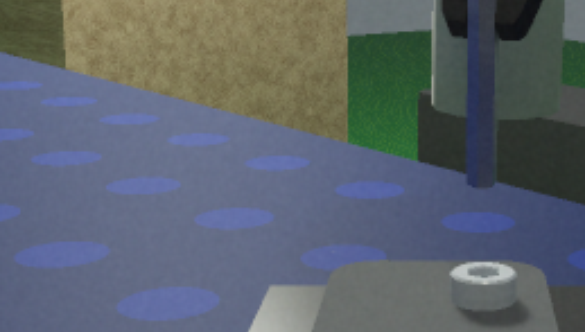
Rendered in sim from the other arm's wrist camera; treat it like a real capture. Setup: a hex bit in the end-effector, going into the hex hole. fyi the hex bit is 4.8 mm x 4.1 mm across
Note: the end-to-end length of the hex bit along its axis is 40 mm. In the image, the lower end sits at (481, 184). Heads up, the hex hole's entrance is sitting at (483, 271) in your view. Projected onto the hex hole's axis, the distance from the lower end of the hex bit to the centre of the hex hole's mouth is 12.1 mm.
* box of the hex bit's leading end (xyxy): [466, 178, 496, 189]
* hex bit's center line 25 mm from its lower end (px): (483, 25)
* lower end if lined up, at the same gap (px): (485, 194)
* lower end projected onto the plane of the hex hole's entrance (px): (479, 259)
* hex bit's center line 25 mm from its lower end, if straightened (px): (485, 21)

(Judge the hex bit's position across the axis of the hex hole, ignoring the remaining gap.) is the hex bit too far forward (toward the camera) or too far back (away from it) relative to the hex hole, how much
too far back, 5.9 mm

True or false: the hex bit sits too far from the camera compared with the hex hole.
True

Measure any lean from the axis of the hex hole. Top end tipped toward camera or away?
toward

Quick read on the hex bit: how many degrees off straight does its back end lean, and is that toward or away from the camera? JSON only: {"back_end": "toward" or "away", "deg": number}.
{"back_end": "toward", "deg": 7.3}

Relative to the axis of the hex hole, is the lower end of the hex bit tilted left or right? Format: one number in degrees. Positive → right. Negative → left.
0.7

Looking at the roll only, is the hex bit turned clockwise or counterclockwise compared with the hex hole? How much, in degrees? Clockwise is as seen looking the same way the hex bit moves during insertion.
Can't tell exactly from this view: somewhere between 23.0 degrees clockwise and 11.0 degrees counterclockwise. A closer look or another angle would help.
